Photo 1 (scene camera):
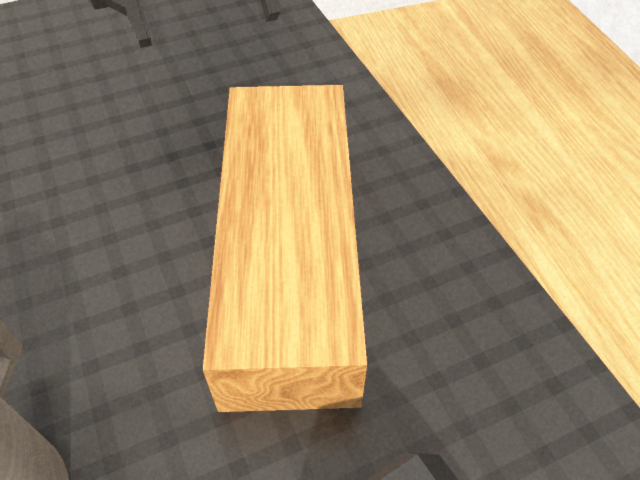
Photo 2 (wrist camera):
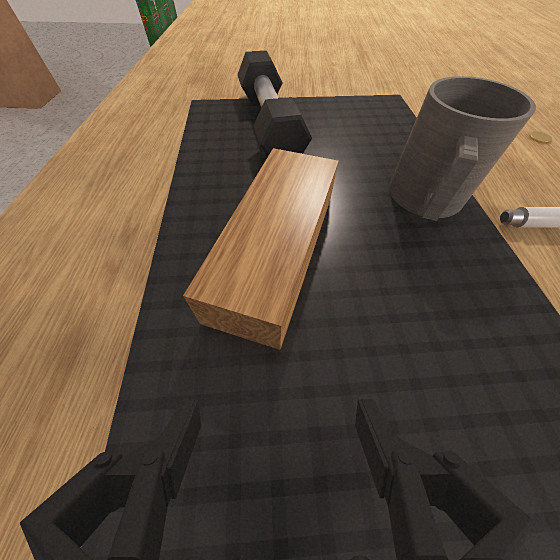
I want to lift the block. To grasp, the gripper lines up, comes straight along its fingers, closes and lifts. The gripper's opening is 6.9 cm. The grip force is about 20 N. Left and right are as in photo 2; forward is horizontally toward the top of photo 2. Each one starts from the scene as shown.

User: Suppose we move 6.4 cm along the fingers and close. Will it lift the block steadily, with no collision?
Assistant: No.

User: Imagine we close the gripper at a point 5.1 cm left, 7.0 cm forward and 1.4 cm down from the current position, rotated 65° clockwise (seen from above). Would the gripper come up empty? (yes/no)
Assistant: yes

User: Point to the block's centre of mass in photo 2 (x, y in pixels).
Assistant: [276, 234]

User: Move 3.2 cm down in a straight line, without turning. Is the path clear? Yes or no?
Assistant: Yes
